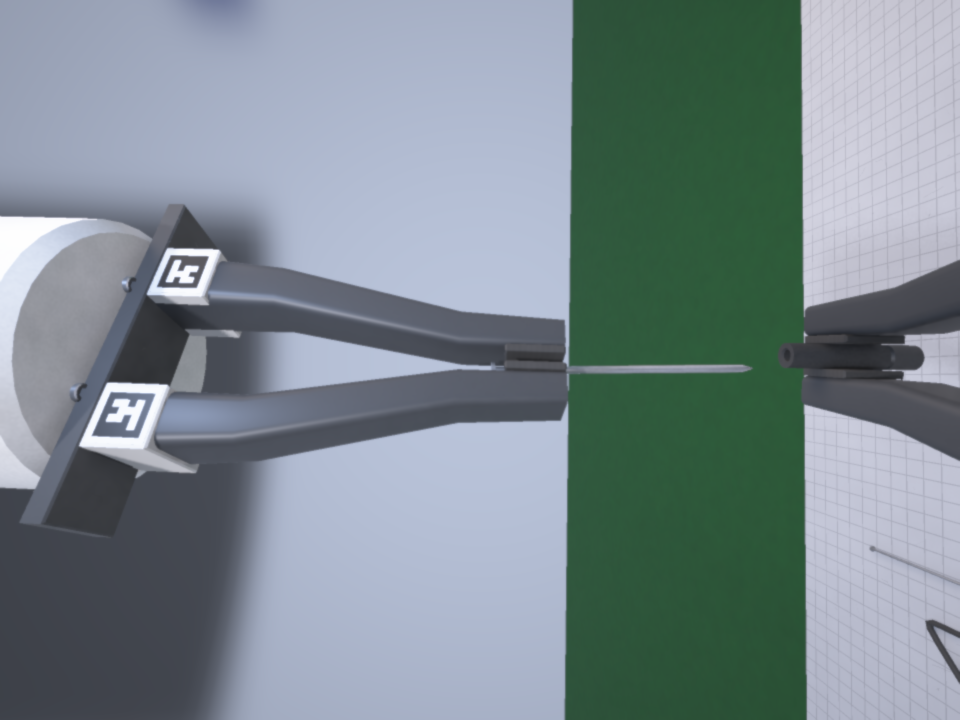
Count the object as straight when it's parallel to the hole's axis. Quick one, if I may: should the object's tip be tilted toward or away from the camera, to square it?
Toward
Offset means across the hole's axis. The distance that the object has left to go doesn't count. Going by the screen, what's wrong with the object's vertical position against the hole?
It's low
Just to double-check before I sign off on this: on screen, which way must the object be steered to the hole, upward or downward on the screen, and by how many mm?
Upward, 4.0 mm
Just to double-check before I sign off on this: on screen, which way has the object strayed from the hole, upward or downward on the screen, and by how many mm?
Downward, 4.0 mm
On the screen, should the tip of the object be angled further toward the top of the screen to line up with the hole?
No
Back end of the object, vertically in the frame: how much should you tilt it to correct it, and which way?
1.6°, up
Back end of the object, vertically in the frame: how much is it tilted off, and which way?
1.6°, down
